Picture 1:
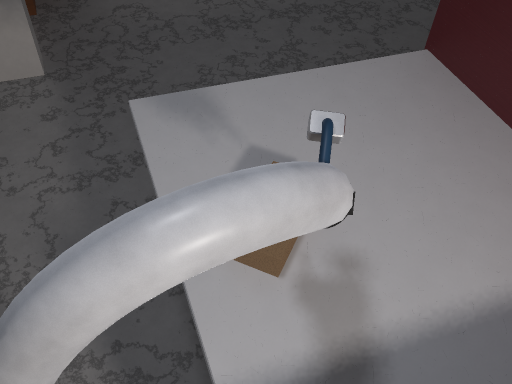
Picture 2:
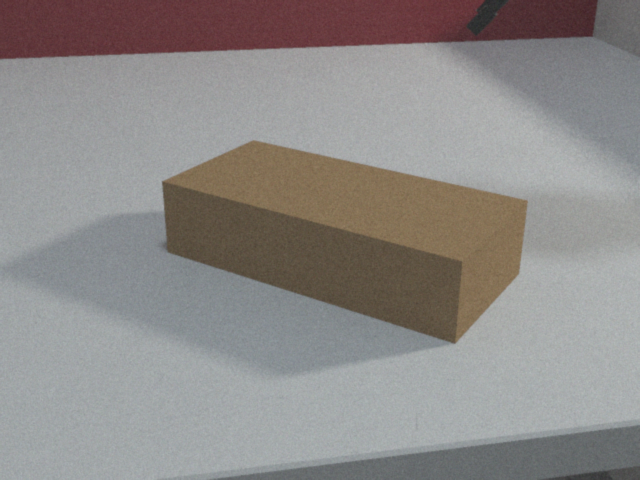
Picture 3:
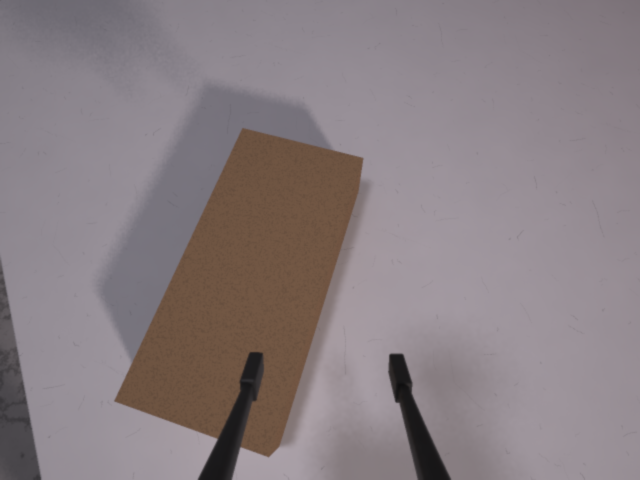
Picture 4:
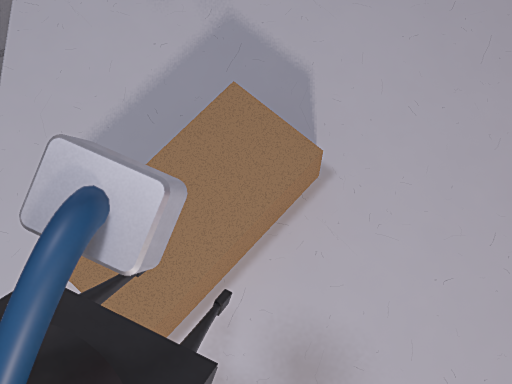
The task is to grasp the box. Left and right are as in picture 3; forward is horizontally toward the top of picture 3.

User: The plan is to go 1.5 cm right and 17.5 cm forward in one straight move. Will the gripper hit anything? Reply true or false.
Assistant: false
